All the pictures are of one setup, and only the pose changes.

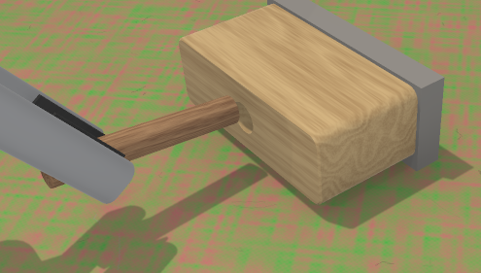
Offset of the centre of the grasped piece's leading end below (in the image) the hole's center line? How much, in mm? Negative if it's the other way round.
-6.1

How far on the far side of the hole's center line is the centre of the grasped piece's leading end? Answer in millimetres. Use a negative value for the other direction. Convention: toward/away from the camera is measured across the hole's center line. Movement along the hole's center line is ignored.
-4.7

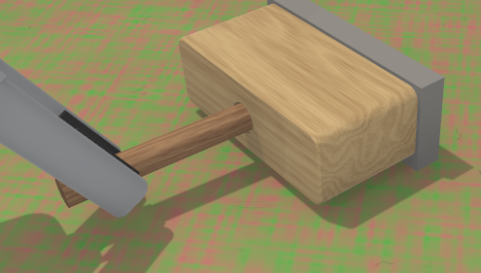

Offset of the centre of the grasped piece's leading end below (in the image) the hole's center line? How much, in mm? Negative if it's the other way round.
-0.1

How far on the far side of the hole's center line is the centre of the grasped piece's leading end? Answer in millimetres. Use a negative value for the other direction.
-4.0

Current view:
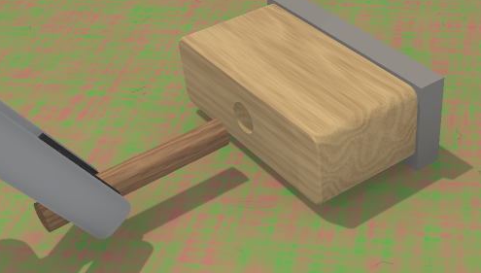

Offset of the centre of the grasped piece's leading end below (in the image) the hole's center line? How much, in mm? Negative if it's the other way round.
1.9

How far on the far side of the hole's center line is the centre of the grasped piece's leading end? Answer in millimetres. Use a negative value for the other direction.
1.5

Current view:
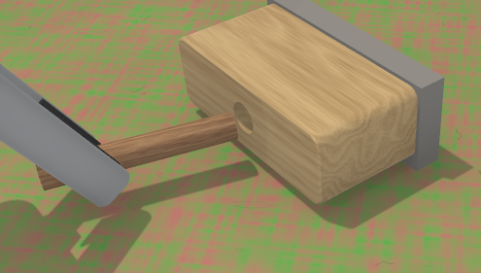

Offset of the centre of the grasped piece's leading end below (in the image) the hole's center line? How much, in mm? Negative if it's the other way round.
1.5

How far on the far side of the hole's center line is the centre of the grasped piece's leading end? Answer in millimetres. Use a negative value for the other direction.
1.2
